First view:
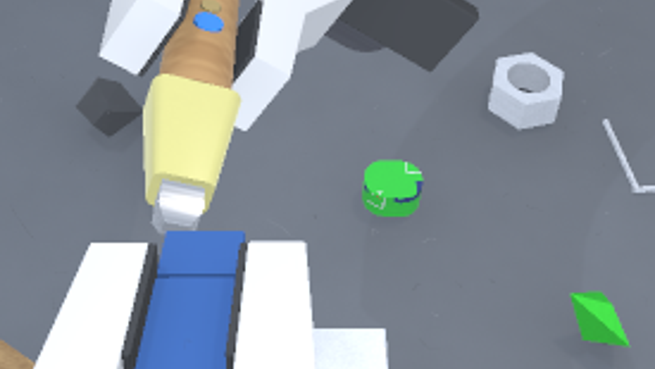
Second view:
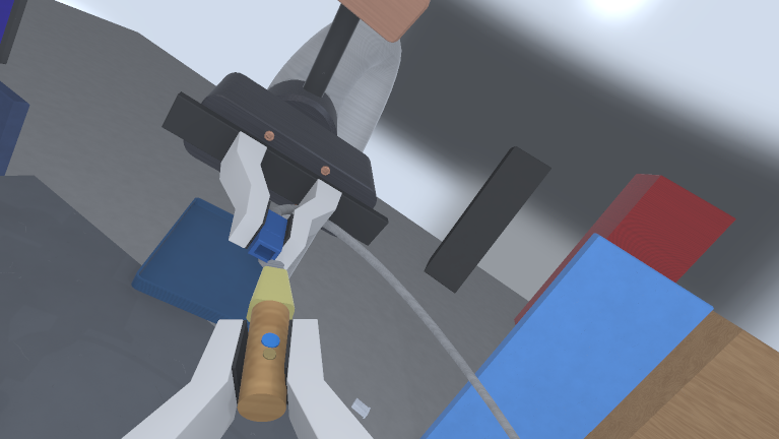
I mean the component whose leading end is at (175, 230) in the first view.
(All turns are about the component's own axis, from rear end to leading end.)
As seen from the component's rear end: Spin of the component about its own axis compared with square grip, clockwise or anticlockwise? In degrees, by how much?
clockwise, 15.1°
